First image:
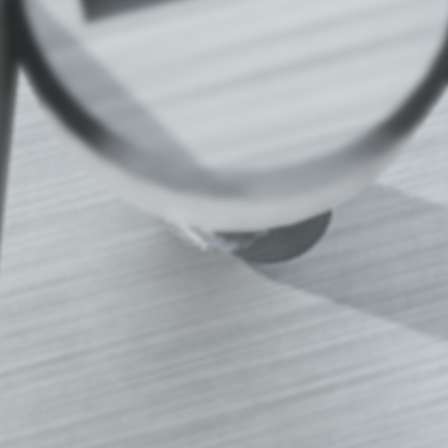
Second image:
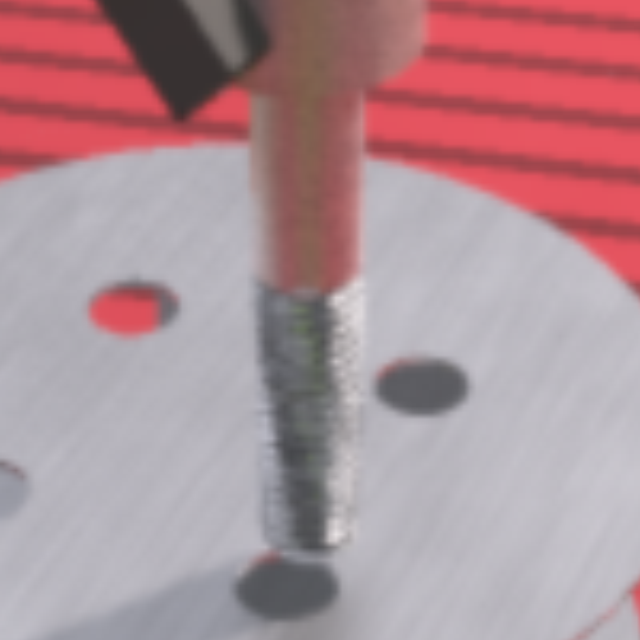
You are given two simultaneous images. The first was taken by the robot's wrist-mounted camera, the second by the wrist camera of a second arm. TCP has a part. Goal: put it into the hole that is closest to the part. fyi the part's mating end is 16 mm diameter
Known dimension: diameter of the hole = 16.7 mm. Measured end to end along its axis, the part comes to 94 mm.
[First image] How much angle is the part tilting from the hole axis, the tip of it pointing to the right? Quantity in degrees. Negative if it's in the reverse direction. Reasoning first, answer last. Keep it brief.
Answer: Tip at (220, 186)
50 mm back along its center line: (227, 100)
If it were straight, that would be at (239, 74)
The difference has a component of 12.0 px to the left
At about 11.23 px/mm, that's 12.0 / 11.23 = 1.1 mm
Its upper end leans asin(1.1 / 50) = 1° that way, so its tip points to the right
=> +1
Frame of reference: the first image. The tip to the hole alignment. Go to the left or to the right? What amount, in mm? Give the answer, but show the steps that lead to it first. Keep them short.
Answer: Tip at (220, 186), hole at (267, 196)
Gap along the axis ≈ 6.8 mm
Pushed straight in, it lands at (218, 197)
Its miss has a component of 48.6 px to the left
Scale that way ≈ 8.13 px/mm
Offset = 48.6 / 8.13 = 6.0 mm
=> right, 6.0 mm
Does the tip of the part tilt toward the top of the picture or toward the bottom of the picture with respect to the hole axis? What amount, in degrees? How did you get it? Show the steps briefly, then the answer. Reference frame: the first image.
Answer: Tip at (220, 186)
50 mm back along its center line: (227, 100)
If it were straight, that would be at (239, 74)
The difference has a component of 25.4 px toward the bottom of the picture
At about 10.87 px/mm, that's 25.4 / 10.87 = 2.3 mm
Its upper end leans asin(2.3 / 50) = 3° that way, so its tip points toward the top of the picture
=> up, 3°
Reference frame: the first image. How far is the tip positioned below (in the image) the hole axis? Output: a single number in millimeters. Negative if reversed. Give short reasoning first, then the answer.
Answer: Tip at (220, 186), hole at (267, 196)
Gap along the axis ≈ 6.8 mm
Pushed straight in, it lands at (218, 197)
Its miss has a component of 1.8 px toward the bottom of the picture
Scale that way ≈ 8.04 px/mm
Offset = 1.8 / 8.04 = 0.2 mm
=> +0.2
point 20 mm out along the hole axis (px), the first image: (278, 161)
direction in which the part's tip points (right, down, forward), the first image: [-0.01, 0.26, 0.96]
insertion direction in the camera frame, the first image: [-0.03, 0.31, 0.95]
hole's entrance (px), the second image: (286, 585)
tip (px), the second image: (309, 532)
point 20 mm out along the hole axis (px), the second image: (287, 485)
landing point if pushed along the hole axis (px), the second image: (309, 565)
